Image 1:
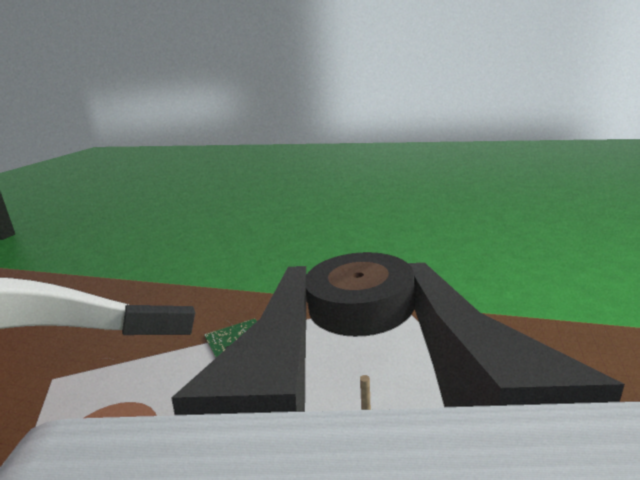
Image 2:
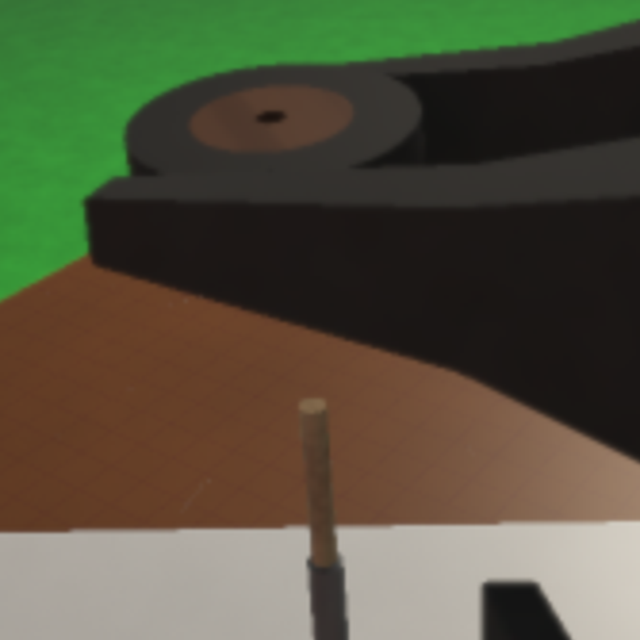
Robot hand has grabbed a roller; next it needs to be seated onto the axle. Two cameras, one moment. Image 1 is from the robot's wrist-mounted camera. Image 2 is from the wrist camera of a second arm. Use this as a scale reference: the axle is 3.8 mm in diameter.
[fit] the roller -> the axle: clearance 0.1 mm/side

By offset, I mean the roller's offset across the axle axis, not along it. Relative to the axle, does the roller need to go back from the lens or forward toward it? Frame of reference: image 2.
Forward toward the lens, 0.9 mm.

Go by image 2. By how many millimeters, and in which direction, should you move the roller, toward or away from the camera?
0.9 mm toward the camera
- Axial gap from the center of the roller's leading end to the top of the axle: 29.9 mm
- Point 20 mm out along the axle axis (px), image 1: [362, 333]
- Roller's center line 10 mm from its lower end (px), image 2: [273, 138]
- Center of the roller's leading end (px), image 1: [361, 307]
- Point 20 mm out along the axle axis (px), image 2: [302, 276]
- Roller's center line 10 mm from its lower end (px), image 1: [358, 282]
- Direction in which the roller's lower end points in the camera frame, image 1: [0.12, 0.92, 0.38]
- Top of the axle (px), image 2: [312, 405]
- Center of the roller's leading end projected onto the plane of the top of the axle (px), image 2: [296, 402]
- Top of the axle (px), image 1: [364, 378]
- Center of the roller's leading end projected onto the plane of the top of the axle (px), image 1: [364, 374]
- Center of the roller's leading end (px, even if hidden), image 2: [280, 207]

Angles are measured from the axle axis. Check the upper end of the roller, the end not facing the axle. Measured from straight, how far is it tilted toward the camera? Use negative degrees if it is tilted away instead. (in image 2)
3°

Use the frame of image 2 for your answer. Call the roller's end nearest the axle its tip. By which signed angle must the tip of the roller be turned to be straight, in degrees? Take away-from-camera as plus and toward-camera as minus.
-3°
